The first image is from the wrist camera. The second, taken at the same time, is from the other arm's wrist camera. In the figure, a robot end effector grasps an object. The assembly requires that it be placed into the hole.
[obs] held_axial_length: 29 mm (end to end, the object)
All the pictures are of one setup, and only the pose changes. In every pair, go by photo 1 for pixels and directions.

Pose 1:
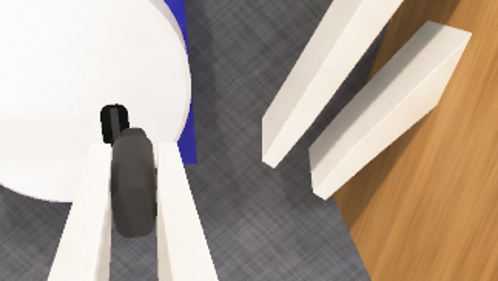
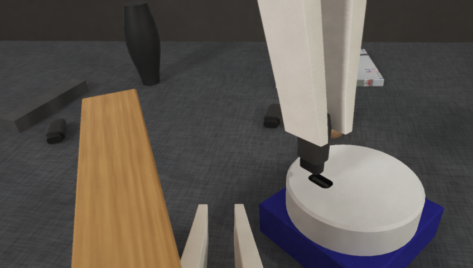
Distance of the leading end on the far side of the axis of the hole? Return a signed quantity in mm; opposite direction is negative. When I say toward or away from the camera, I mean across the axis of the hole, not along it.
1

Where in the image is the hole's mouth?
[115, 126]

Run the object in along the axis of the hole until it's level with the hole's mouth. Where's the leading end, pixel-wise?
[134, 131]

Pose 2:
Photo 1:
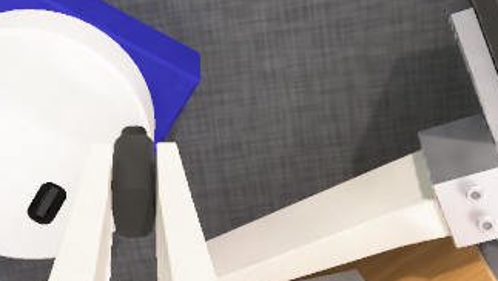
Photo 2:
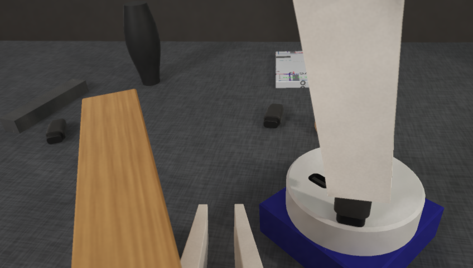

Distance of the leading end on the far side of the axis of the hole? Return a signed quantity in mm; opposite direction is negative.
-22

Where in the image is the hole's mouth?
[46, 203]

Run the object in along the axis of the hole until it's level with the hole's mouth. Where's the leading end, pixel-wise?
[134, 145]

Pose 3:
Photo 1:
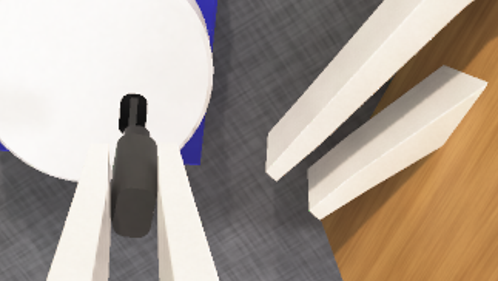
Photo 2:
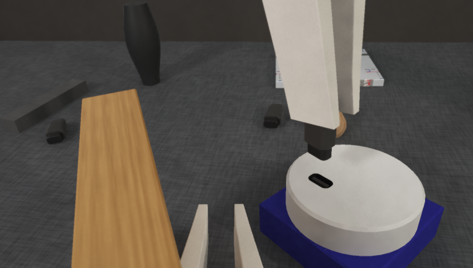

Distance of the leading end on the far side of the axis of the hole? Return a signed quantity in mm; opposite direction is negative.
1

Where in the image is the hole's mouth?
[133, 115]

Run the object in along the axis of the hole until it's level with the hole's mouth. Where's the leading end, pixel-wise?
[136, 119]

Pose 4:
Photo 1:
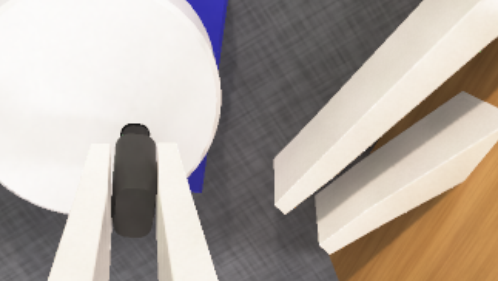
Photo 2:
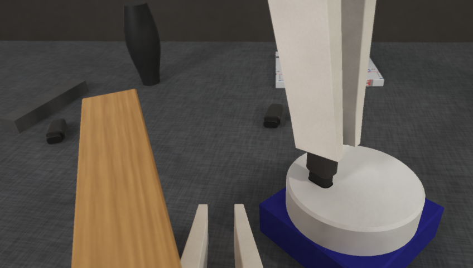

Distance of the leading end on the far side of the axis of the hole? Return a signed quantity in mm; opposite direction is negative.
0

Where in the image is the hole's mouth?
[134, 146]

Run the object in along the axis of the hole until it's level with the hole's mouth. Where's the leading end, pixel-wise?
[134, 146]

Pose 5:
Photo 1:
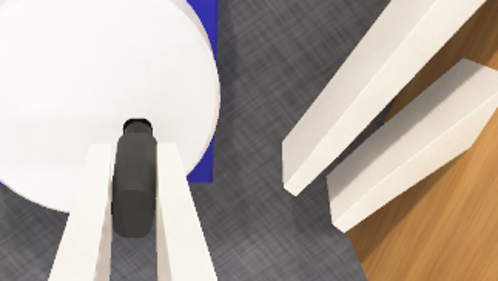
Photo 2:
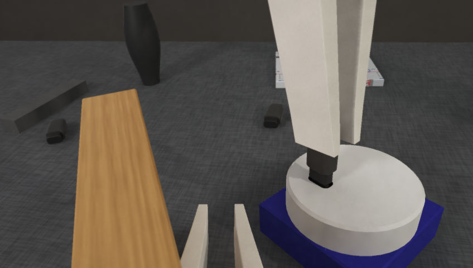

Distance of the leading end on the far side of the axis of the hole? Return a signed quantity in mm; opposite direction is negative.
0

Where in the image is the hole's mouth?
[137, 140]

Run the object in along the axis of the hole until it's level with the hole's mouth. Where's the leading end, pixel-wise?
[138, 140]

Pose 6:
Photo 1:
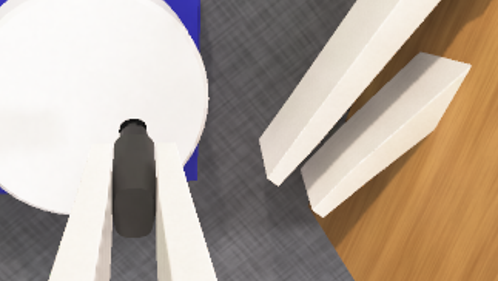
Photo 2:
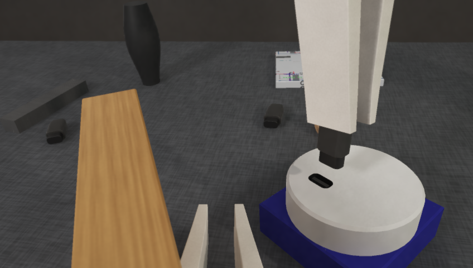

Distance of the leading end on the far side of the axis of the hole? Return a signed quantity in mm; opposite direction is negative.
-4

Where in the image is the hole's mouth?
[132, 140]

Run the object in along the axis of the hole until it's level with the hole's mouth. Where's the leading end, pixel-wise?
[129, 125]
